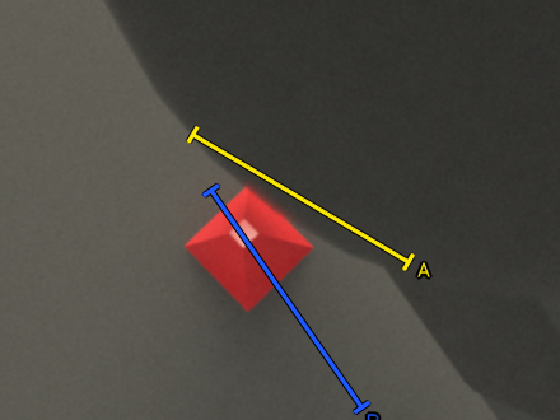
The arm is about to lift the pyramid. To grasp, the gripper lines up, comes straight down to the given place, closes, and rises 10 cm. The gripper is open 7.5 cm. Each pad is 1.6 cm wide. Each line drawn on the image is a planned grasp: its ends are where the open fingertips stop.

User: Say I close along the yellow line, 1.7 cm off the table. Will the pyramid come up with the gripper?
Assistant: No
